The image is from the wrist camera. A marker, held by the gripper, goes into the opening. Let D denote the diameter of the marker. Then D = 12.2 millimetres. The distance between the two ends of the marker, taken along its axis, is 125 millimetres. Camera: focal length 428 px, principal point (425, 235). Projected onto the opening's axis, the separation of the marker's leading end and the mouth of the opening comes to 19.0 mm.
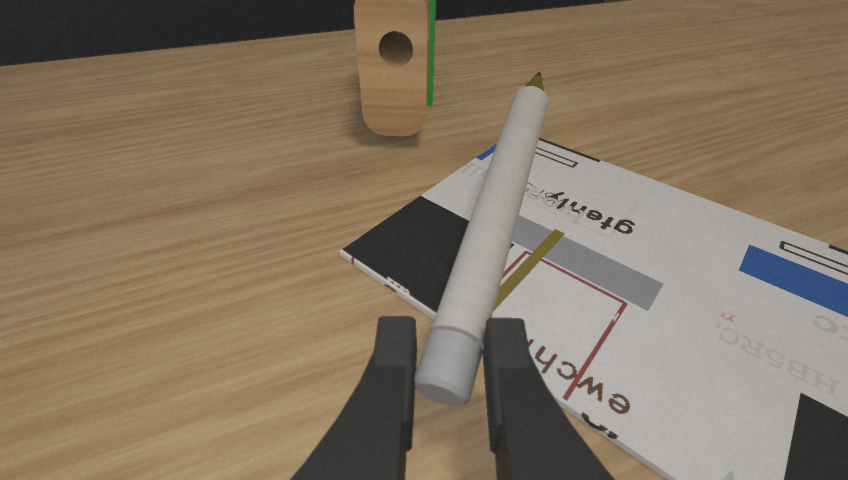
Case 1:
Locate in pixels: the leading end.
(539, 73)

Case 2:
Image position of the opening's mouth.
(395, 49)

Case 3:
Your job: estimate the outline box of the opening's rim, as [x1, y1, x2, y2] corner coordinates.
[378, 31, 412, 66]

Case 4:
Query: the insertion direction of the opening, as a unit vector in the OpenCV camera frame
[0.03, -0.66, 0.75]

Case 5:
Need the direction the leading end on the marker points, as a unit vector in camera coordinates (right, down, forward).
[0.32, -0.74, 0.59]

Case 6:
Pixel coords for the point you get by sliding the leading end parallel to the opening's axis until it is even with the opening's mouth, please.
(531, 55)

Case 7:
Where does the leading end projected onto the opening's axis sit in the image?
(391, 66)

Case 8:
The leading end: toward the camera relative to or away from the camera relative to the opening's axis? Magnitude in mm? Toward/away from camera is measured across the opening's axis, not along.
Away, 11 mm

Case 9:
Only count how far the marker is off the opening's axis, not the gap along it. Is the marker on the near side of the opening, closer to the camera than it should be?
No

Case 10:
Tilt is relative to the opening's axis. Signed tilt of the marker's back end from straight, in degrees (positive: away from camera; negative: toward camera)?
+7°

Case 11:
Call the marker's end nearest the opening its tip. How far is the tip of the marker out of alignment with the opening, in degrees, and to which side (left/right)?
18 degrees, right

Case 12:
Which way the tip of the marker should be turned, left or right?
It should be turned to the left.

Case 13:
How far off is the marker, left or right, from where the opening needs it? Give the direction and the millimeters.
54 mm right

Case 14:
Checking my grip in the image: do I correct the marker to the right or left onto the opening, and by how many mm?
Left, 54 mm

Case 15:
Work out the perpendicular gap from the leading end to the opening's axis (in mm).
55 mm
